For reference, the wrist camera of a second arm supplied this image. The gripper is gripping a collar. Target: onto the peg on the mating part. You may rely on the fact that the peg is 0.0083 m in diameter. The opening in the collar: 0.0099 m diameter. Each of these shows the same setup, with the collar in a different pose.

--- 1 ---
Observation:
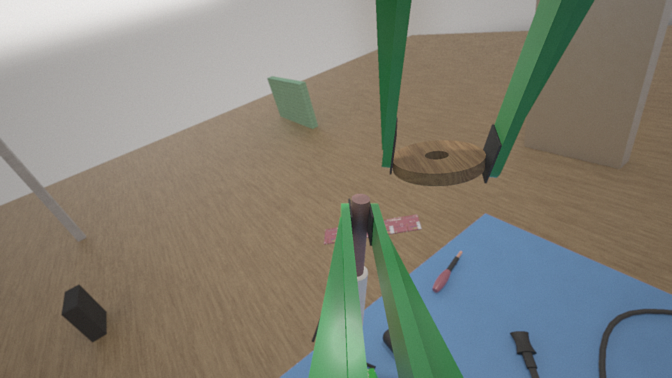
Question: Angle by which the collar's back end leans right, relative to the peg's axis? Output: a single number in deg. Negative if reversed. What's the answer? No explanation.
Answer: -10

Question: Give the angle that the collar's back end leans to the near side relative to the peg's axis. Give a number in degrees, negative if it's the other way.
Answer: -4

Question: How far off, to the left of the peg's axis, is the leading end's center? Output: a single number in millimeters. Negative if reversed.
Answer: -30.8

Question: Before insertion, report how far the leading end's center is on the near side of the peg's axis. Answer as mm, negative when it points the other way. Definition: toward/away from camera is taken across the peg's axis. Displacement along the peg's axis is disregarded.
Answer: -8.8

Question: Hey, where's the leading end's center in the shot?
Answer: (436, 167)

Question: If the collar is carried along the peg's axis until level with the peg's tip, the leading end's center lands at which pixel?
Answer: (430, 197)

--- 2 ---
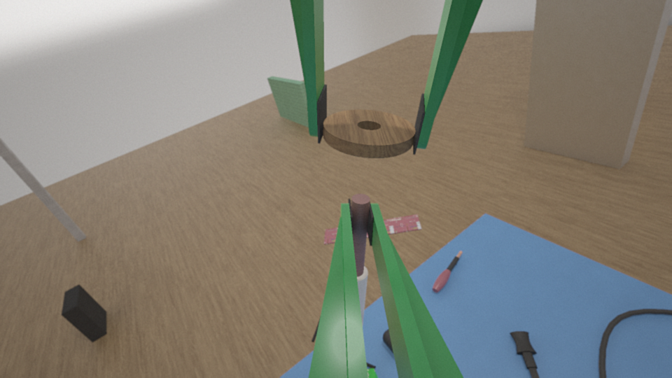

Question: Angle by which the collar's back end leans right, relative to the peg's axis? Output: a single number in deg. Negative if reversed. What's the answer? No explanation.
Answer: 2

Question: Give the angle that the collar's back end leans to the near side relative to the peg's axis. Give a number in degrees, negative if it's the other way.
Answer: 1

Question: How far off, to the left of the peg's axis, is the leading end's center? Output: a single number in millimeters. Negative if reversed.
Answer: -1.1

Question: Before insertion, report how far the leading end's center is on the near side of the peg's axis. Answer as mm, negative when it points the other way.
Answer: -5.4

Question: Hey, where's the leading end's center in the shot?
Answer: (367, 137)

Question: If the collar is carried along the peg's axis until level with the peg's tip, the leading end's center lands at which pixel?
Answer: (363, 192)

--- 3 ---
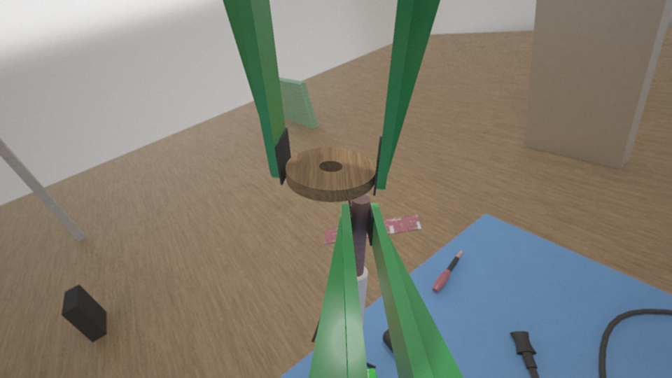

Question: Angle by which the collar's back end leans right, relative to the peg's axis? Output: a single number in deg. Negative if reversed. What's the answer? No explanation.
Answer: 1

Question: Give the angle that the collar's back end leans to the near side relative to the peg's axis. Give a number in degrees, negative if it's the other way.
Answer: 0

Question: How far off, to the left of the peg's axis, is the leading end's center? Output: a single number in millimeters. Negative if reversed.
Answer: 13.6

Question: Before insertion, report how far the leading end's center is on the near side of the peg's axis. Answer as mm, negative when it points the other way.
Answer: 2.6

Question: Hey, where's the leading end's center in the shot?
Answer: (330, 177)

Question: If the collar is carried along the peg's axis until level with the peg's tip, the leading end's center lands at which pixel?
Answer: (330, 200)

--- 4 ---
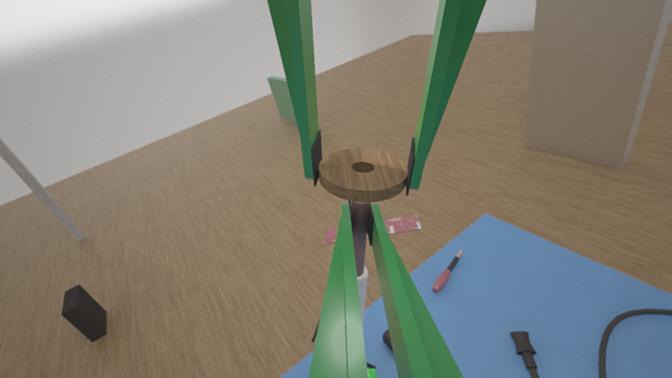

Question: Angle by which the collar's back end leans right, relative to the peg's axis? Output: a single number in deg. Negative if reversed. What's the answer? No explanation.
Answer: 0

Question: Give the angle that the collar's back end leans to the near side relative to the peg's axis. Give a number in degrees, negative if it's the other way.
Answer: 0

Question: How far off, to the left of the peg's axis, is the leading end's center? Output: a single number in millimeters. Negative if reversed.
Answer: 0.0

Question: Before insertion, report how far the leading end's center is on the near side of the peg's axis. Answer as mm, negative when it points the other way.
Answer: 0.0

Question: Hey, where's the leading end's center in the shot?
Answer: (362, 178)

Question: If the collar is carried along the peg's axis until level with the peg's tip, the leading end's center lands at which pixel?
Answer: (360, 198)

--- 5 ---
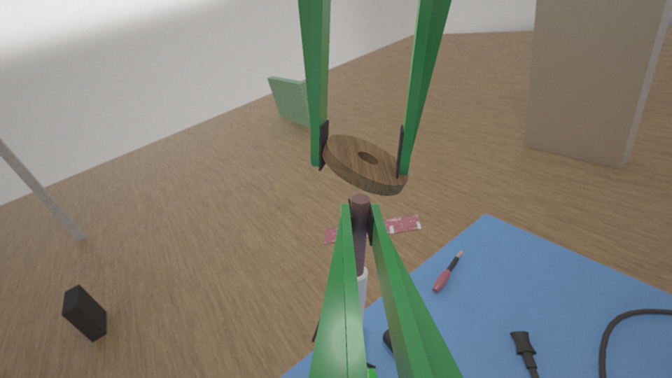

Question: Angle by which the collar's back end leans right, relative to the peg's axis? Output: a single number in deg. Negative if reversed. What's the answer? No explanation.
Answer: 22

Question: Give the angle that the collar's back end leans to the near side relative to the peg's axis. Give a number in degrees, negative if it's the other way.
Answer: -3

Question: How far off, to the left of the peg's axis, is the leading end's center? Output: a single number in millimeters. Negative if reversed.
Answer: 0.0

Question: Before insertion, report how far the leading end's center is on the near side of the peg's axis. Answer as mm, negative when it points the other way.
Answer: -0.6

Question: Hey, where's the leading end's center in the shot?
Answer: (362, 168)

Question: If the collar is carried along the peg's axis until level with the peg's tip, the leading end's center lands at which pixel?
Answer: (360, 198)

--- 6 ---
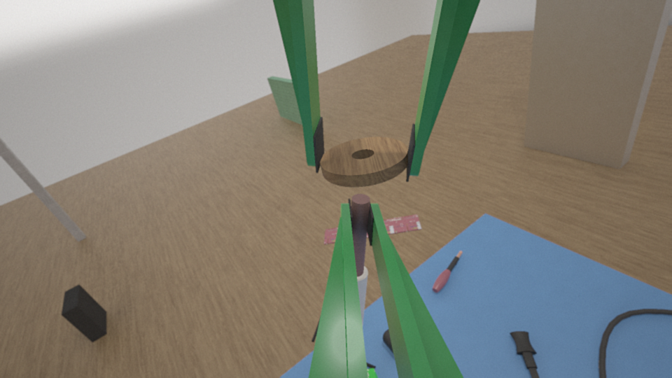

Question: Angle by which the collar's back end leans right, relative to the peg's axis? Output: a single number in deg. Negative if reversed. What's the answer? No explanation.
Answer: -12

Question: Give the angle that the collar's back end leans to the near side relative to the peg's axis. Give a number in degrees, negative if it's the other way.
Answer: -1

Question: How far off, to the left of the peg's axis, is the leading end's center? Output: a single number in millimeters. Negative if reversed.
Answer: -0.6

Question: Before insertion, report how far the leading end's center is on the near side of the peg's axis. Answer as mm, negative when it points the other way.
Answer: -3.9

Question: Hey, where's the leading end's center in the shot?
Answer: (364, 165)

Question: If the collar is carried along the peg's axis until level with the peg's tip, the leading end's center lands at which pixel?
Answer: (362, 194)

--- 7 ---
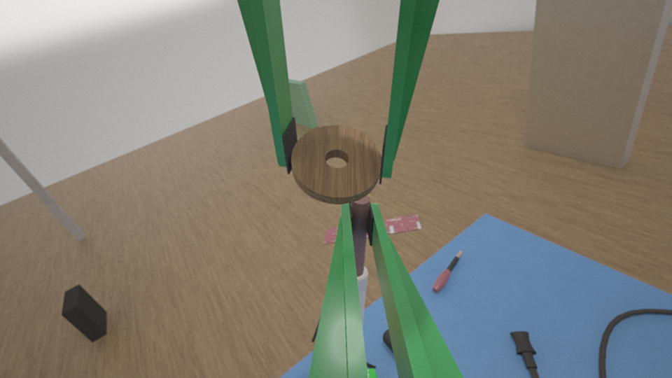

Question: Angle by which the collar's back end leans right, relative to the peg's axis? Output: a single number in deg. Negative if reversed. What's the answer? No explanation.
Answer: 5

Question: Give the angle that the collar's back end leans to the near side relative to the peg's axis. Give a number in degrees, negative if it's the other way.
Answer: 25

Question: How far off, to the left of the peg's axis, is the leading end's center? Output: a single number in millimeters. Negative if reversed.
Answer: 11.5

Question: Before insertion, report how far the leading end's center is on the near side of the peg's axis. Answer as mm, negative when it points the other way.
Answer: -0.1

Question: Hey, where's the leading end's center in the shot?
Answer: (336, 166)

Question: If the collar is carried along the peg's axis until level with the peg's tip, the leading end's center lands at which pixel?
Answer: (335, 197)
